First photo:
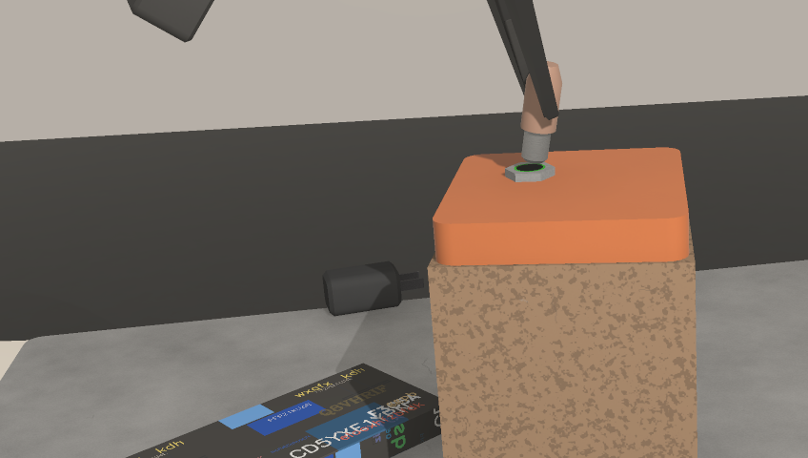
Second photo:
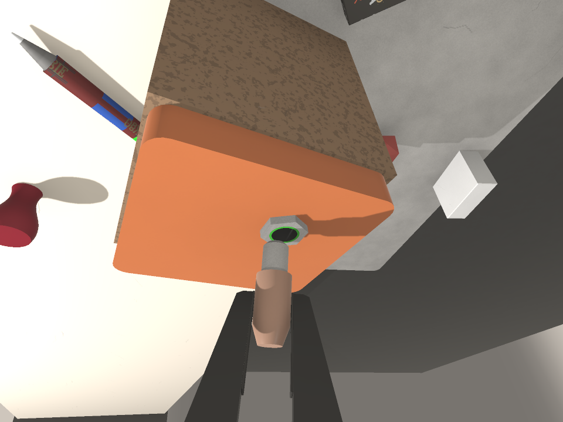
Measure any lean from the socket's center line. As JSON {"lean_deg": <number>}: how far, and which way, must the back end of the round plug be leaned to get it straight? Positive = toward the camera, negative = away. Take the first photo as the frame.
{"lean_deg": -4.3}

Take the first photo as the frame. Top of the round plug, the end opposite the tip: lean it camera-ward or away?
Away

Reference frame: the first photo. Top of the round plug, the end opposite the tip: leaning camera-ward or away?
Camera-ward

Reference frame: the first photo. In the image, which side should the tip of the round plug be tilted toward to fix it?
Right

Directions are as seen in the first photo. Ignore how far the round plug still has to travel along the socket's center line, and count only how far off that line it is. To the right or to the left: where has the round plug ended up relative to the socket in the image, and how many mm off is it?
To the right, 1.9 mm

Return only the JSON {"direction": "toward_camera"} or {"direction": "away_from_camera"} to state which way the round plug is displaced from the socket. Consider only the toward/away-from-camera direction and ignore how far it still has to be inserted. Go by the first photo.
{"direction": "toward_camera"}

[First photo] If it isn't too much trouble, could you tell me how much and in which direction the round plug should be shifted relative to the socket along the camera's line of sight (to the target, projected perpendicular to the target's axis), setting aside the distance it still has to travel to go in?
3.3 mm away from the camera

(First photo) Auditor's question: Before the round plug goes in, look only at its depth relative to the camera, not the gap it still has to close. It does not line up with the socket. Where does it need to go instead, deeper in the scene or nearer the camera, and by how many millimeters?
Deeper in the scene, 3.3 mm
